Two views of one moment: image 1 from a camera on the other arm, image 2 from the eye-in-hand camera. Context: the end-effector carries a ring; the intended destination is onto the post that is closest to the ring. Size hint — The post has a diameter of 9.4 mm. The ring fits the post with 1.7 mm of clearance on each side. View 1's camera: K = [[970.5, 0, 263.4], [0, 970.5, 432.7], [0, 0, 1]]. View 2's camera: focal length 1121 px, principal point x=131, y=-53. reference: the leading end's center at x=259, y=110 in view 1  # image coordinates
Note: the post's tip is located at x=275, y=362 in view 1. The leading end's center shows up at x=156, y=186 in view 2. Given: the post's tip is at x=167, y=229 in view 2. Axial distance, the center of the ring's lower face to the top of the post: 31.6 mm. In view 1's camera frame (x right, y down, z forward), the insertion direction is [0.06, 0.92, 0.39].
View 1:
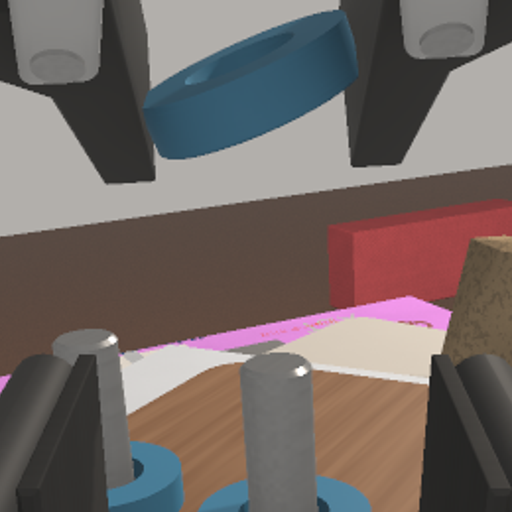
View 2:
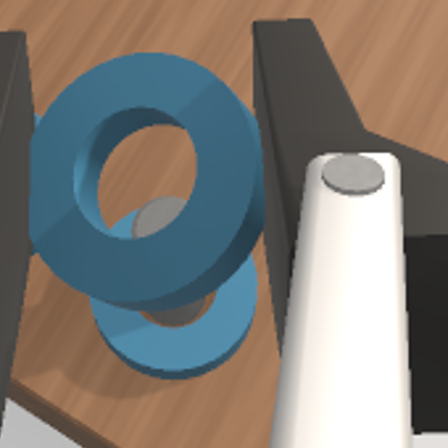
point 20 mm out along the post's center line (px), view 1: x=266, y=205
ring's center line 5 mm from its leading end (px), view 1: x=242, y=66
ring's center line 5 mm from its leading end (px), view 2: x=137, y=173
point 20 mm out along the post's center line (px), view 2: x=162, y=166
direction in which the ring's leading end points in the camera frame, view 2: [0.38, 0.42, 0.82]
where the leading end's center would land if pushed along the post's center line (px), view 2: x=166, y=284
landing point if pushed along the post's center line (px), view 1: x=275, y=381

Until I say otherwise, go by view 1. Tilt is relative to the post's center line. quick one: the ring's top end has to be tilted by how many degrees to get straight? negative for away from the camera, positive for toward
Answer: -7°

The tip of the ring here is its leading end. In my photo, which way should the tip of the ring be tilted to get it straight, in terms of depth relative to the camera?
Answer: Toward the camera

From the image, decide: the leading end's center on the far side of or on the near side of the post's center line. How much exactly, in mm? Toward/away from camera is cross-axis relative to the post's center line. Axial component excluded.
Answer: 7 mm to the near side

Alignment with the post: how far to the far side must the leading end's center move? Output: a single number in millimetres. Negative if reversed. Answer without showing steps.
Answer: +7

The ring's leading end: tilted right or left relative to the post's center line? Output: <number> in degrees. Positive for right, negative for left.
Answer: +19

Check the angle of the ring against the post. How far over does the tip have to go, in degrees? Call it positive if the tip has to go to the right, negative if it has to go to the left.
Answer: -19°
